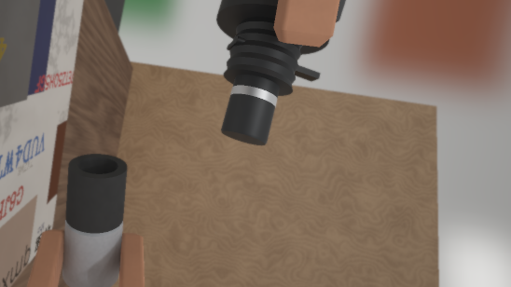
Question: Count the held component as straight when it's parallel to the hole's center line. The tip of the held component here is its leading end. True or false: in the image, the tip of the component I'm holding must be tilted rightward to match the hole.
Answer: True

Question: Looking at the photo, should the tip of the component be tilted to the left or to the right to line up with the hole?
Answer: To the right.

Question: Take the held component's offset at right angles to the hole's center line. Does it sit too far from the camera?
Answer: No.

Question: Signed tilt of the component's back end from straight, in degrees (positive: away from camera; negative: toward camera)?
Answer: +27°

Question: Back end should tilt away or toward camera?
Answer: toward

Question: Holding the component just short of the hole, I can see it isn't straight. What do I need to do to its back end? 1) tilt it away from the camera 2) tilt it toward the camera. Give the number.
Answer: 2

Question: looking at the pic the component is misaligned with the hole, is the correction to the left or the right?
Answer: to the left
